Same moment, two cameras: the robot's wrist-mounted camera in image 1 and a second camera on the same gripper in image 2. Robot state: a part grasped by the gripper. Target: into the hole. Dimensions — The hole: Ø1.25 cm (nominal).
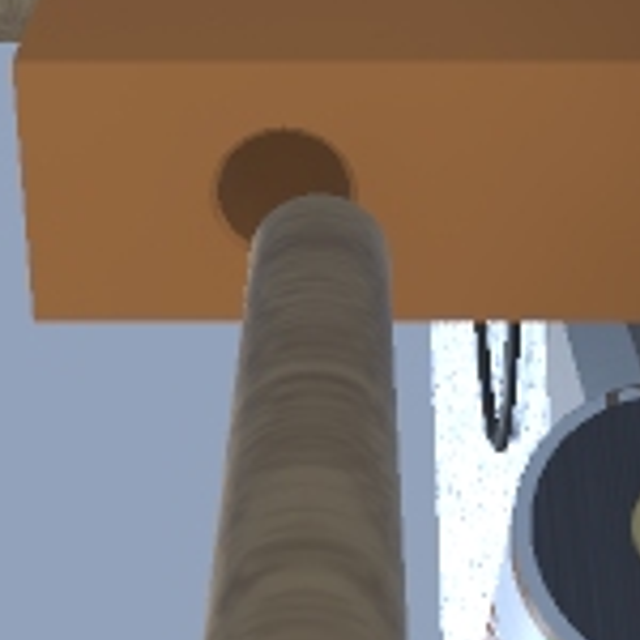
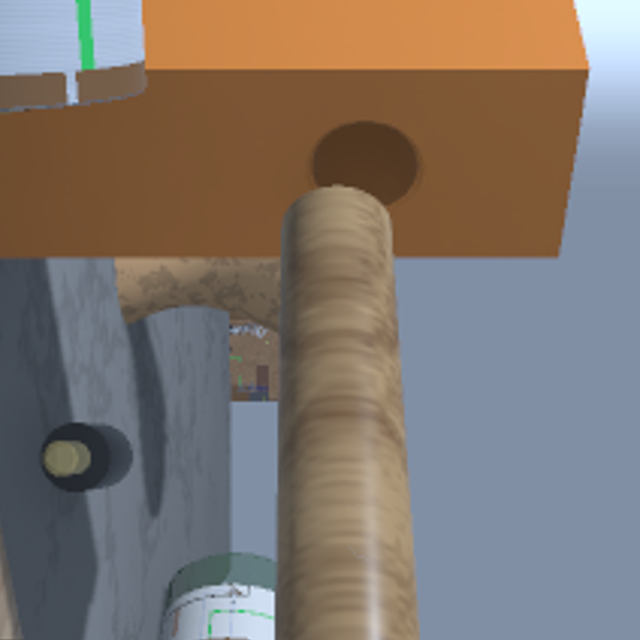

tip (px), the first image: (319, 258)
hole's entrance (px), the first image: (283, 195)
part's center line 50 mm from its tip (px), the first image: (307, 596)
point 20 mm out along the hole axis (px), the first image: (282, 295)
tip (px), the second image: (336, 230)
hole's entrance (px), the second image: (364, 171)
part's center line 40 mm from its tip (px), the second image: (344, 522)
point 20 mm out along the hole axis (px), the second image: (366, 284)
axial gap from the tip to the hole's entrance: 11.7 mm
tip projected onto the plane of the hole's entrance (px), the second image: (337, 166)
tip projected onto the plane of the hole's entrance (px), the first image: (318, 202)

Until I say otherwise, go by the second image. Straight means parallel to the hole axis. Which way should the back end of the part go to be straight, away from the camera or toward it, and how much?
Toward the camera, 2 degrees.

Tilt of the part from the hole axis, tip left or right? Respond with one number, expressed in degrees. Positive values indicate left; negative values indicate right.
2

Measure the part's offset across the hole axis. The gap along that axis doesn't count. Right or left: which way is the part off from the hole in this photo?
It's off to the left.

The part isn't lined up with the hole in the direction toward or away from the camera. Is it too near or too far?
Too near

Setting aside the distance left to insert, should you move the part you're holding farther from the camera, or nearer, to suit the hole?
Farther

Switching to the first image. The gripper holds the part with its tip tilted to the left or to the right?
The tip is tilted to the right.

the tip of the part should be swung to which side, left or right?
left
